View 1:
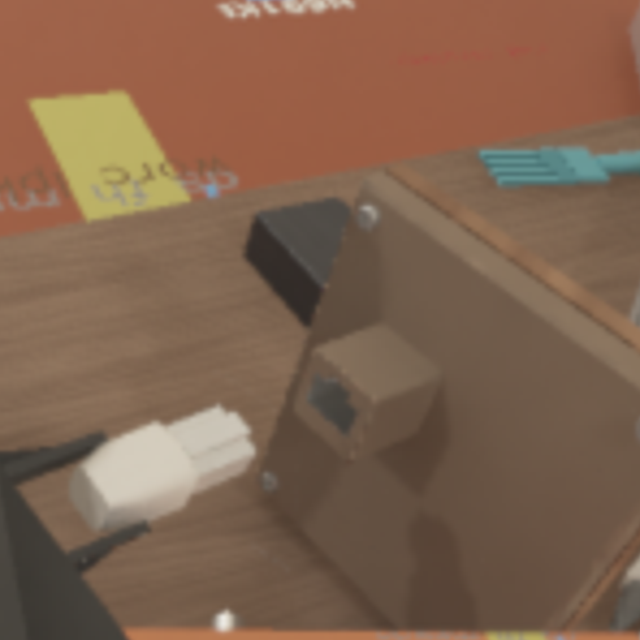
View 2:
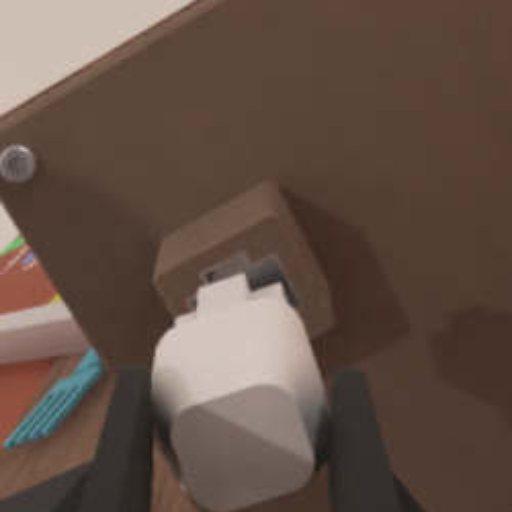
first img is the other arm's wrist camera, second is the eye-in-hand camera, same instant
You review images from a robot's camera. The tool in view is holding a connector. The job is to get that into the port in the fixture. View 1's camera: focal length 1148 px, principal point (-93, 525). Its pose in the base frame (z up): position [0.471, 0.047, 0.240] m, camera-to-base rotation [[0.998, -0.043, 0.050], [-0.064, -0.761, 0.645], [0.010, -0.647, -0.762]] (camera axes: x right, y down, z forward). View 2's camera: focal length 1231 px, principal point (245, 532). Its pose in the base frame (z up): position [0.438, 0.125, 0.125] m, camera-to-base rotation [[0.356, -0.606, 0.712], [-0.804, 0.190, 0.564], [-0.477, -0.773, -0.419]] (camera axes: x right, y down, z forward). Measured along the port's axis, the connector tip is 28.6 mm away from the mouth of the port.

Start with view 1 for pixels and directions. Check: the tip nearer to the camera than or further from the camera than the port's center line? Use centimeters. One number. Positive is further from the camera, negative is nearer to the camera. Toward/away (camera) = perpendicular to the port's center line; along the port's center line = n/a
-0.6
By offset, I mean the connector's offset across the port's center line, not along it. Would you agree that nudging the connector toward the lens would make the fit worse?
Yes
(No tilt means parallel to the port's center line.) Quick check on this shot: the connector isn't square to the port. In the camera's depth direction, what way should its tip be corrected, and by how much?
Toward the camera, 2°
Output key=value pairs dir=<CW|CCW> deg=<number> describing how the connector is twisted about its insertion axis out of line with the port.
dir=CW deg=10
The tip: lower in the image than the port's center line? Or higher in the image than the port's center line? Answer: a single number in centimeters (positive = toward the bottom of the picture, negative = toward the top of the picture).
-0.1
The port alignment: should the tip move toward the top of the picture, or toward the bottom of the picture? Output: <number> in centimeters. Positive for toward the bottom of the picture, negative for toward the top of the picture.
0.1
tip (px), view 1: (232, 438)
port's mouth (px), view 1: (331, 405)
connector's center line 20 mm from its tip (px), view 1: (147, 474)
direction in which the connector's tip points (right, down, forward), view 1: [0.87, -0.35, 0.34]
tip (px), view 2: (238, 328)
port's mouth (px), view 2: (245, 303)
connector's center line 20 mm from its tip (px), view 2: (240, 393)
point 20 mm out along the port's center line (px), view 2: (245, 357)
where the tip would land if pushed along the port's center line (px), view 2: (239, 253)
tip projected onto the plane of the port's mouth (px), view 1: (349, 391)
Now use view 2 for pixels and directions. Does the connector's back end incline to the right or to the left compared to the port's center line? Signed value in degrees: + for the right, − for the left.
1
